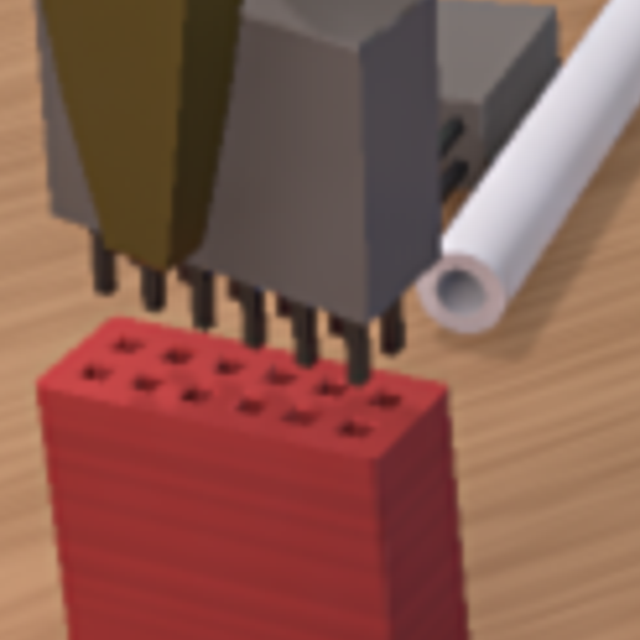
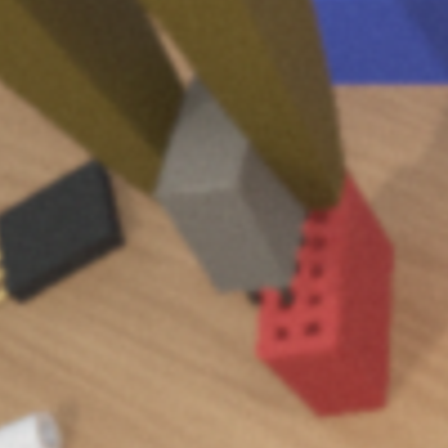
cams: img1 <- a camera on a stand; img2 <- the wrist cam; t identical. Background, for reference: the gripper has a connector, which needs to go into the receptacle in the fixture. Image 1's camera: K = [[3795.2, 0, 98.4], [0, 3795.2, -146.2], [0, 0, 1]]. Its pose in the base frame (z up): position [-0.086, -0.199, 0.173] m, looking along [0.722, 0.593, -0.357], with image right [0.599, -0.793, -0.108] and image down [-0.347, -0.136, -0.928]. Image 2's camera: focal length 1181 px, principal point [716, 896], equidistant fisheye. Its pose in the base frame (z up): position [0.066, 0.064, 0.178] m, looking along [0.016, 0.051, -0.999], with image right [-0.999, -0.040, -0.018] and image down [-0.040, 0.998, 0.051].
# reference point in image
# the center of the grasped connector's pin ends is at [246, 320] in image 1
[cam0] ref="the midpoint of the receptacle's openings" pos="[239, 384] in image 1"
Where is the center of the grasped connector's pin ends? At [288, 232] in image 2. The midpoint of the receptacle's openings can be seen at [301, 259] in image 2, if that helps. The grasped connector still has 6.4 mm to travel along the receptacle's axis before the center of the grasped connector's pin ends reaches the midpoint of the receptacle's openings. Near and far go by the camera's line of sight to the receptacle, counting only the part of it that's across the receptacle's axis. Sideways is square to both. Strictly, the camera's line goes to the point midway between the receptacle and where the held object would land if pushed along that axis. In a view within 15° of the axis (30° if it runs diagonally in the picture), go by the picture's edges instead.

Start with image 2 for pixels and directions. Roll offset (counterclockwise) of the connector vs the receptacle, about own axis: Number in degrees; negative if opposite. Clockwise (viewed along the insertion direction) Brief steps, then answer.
Across its lower end, its midline runs from [268, 234] to [309, 231]
Matched to the receptacle, that would run from [268, 235] to [309, 229]
So it's rolled about 4° clockwise
Answer: -4
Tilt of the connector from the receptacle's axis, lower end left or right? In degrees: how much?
Left, 6°
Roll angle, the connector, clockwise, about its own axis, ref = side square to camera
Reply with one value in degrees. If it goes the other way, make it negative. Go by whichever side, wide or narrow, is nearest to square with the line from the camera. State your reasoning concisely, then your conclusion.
Across its lower end, its midline runs from [268, 234] to [309, 231]
Square to the camera, that would run from [269, 242] to [308, 222]
So it's rolled about 30° clockwise
Answer: 30
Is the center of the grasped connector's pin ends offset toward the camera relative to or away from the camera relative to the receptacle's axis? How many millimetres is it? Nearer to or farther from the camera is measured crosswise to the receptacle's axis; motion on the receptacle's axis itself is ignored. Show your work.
Image 2: lower end at [288, 232], receptacle at [301, 259]
Image 1: lower end at [246, 320], receptacle at [239, 384]
Let g be the gap along the axis, d the offset away from image 2's camera, and s the offset to the right in image 2
s ≈ 0.9 mm
In image 2 it looks 4.7 mm out along the axis: 0.57 g + 0.82 d = 4.7
In image 1 it looks 5.2 mm out along the axis: 0.87 g - 0.49 s = 5.2
Solving: g = 6.5 mm, d = 1.2 mm
Answer: Away, 1.2 mm
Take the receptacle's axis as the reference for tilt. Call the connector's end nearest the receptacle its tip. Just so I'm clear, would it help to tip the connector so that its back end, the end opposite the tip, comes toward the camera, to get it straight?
Yes
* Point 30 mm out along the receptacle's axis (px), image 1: [204, 61]
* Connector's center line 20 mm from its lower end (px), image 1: [237, 114]
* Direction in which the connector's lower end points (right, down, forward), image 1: [0.06, 0.89, 0.46]
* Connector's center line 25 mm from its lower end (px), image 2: [239, 135]
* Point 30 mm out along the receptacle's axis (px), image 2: [229, 165]
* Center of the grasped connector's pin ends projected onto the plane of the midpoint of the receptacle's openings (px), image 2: [302, 251]
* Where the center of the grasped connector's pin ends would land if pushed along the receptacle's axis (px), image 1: [254, 387]
